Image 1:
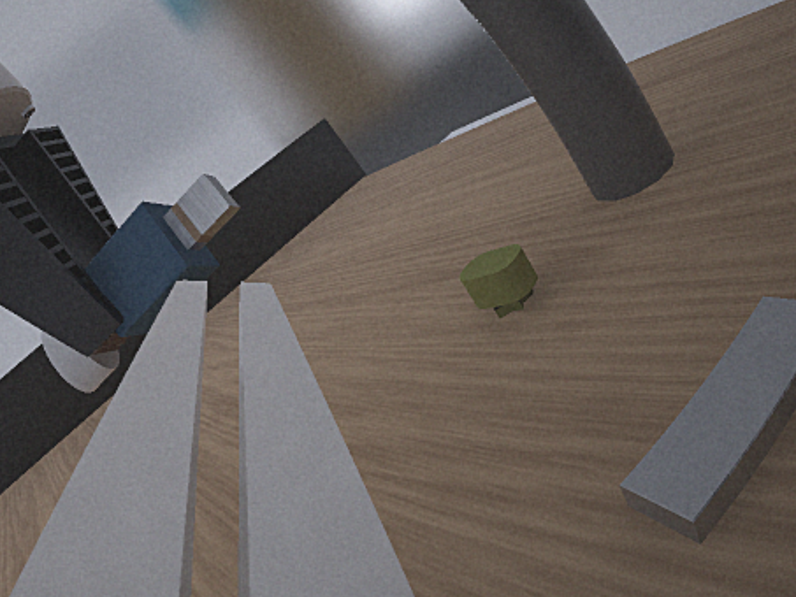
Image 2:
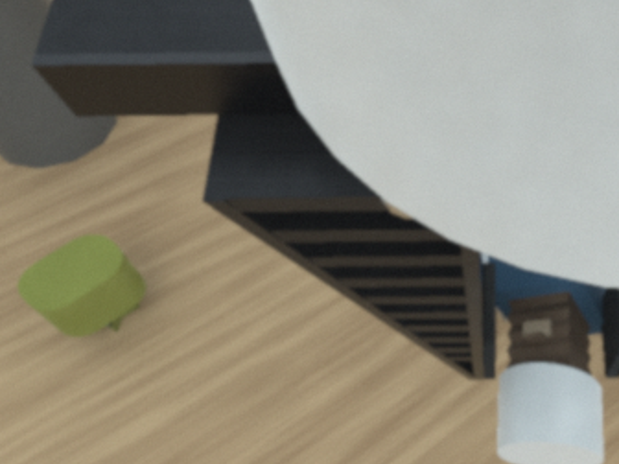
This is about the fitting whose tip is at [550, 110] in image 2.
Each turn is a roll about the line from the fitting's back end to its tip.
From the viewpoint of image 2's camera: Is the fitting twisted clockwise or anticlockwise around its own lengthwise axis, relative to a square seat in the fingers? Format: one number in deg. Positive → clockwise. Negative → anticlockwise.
-22
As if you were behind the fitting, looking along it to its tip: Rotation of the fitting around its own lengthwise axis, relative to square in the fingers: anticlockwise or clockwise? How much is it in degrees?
22° anticlockwise
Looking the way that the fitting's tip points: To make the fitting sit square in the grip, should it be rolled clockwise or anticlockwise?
clockwise
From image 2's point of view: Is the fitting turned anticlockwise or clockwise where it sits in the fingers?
anticlockwise
